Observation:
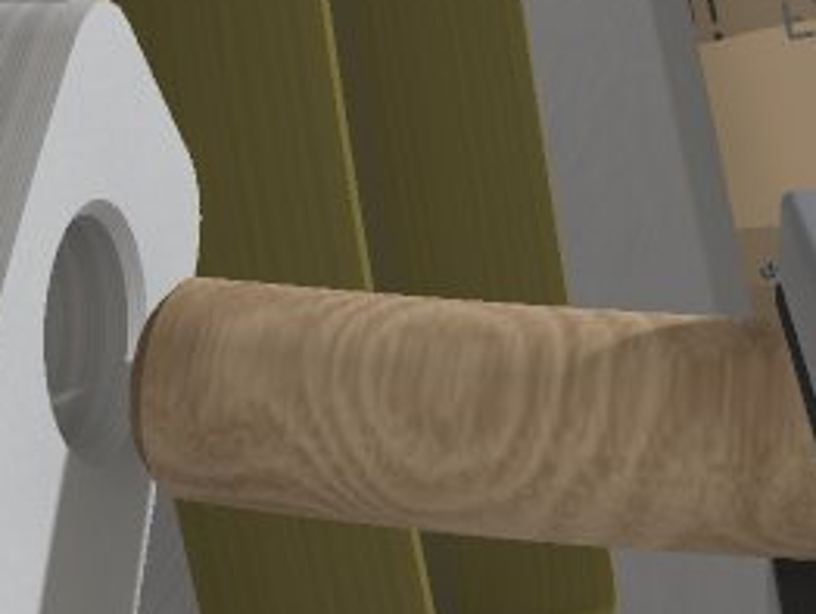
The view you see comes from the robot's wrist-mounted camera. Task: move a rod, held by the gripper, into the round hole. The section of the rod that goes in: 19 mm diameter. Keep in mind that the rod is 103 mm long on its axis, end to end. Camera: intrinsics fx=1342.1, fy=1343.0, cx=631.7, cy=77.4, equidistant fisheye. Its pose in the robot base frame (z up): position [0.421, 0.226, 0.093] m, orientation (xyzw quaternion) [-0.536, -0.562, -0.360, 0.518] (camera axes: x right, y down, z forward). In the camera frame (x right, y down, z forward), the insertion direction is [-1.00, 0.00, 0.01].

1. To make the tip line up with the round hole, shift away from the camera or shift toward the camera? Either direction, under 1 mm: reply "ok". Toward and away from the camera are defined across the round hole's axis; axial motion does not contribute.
Toward
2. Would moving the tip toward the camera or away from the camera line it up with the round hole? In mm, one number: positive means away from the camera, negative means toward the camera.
-6.5
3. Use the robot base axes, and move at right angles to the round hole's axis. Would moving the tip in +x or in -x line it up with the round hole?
-x
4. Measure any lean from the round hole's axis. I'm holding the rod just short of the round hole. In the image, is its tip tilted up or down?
Up
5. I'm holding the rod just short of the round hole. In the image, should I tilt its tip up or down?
Down
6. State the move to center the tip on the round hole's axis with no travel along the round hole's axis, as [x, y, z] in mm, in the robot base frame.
[-4.1, -6.1, 1.9]
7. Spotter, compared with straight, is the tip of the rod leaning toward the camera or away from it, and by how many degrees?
Away from the camera, 4°
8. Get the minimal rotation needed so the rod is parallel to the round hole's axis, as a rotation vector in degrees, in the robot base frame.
[-4, -3, 1]
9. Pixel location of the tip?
x=166, y=384
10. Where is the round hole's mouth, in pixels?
x=100, y=333
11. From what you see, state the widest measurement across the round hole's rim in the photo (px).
235 px
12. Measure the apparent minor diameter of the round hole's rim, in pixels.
90 px
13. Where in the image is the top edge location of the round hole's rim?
x=105, y=216
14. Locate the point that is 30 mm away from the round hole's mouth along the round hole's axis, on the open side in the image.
x=460, y=346
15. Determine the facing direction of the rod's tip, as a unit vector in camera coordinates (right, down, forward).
[-1.00, -0.05, 0.09]
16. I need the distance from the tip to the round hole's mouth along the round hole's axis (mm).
3.7 mm
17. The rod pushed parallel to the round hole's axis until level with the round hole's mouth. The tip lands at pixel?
x=127, y=382
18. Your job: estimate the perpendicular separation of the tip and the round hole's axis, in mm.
7.6 mm
